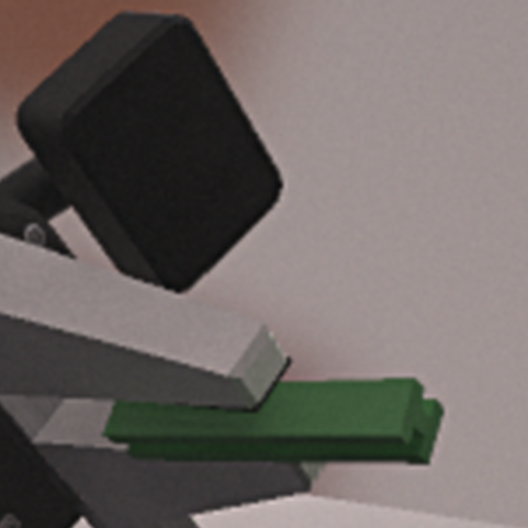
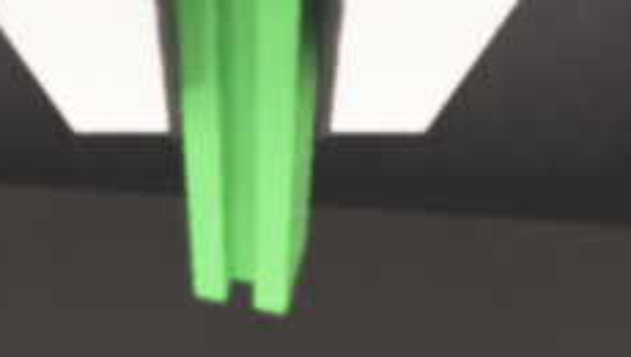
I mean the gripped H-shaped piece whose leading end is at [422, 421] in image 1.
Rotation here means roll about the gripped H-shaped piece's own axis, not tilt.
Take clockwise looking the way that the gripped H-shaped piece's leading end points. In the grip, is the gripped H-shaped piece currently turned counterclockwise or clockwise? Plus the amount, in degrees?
14 degrees clockwise
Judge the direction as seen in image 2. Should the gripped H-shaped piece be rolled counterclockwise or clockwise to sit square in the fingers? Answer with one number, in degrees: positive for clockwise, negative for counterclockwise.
-14
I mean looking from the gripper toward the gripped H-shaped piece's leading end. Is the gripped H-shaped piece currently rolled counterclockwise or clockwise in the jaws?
clockwise
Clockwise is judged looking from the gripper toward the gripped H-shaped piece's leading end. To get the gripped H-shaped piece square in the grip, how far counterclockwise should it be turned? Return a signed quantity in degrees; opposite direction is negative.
14
